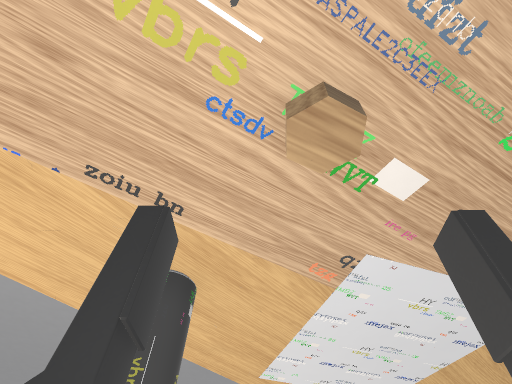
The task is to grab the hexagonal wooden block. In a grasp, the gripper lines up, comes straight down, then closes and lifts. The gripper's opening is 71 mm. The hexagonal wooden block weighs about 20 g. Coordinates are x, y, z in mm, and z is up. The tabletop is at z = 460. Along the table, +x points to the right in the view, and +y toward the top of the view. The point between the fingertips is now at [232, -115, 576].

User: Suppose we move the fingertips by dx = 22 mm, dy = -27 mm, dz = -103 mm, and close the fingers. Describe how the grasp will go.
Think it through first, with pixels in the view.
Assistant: Open fingertips: [262, 132] and [385, 132]
Their height above the table: 14 mm
Way in: clear.
The fingers overlap it by 7 mm from their tips.
Width at the pads: 42 mm
Once gripped, the pads press on it head-on.
Weight: about 20 g
Center of mass: [322, 129], 0 mm horizontally from the middle of where it's gripped
The pads can hold that.
Answer: It's held firmly, and lifts cleanly.

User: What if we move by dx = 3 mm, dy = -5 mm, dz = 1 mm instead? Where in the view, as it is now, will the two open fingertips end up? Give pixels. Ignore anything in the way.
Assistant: [185, 239] and [444, 243]

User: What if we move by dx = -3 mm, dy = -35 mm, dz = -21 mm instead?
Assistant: [193, 248] and [375, 252]

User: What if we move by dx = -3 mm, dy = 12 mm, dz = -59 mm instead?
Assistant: [198, 95] and [381, 95]

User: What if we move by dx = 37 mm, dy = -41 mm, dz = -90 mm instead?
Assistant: [287, 165] and [412, 166]

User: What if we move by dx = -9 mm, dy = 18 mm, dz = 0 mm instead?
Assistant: [125, 167] and [433, 170]

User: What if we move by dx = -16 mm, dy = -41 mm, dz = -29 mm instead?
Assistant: [170, 241] and [336, 244]
